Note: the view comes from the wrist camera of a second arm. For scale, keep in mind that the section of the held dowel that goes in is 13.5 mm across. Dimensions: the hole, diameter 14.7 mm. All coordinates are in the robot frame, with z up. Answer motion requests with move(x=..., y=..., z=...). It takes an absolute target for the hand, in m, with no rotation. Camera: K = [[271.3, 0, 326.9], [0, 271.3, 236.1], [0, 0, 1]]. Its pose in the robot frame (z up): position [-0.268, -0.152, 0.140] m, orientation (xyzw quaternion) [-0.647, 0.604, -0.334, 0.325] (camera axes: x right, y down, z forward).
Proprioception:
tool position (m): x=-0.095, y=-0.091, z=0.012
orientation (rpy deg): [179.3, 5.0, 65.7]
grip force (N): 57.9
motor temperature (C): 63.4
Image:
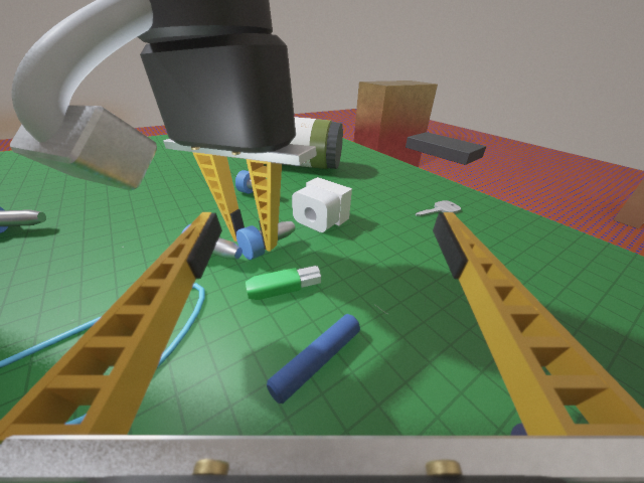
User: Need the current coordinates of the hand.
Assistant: x=-0.095, y=-0.091, z=0.012
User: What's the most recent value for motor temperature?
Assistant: 63.4 C
